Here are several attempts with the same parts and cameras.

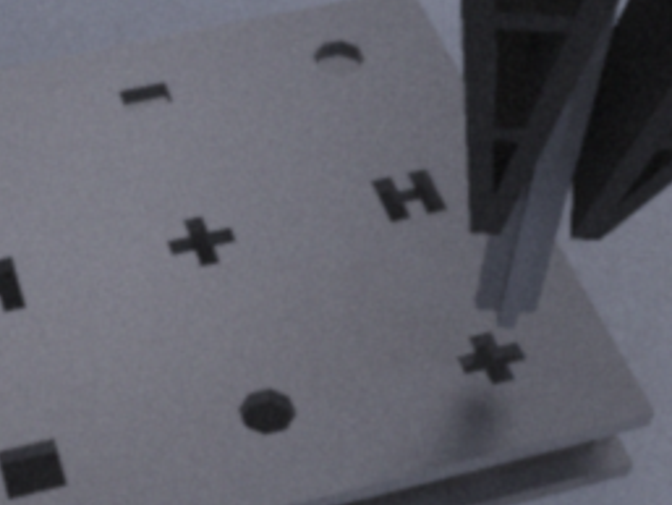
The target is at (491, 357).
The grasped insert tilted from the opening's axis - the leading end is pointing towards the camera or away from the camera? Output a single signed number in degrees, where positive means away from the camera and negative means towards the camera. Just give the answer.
0
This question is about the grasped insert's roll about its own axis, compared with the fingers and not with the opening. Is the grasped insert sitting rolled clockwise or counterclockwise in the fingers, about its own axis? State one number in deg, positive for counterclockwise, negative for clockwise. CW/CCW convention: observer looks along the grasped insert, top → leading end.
0
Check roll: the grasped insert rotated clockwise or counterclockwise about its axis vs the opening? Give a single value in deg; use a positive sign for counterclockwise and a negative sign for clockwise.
-21
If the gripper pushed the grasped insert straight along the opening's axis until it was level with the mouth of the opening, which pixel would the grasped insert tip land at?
(491, 358)

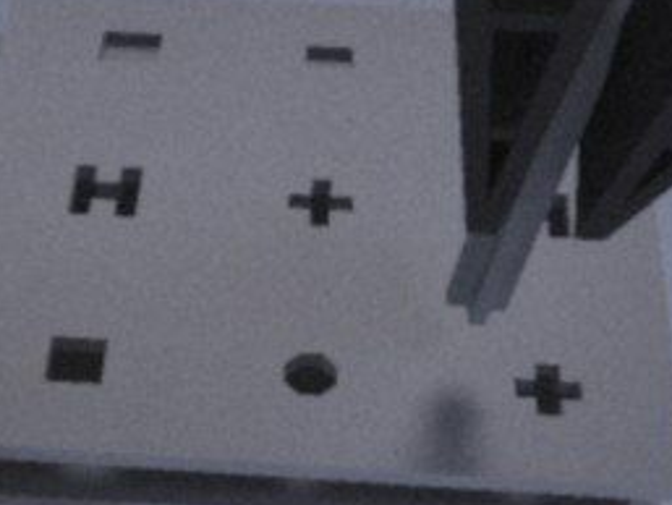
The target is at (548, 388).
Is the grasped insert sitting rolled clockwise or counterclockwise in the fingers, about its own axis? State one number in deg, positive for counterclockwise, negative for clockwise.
0
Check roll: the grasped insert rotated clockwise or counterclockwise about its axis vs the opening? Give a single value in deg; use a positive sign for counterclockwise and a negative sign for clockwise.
0
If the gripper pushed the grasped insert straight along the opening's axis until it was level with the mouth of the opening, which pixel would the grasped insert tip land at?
(463, 356)
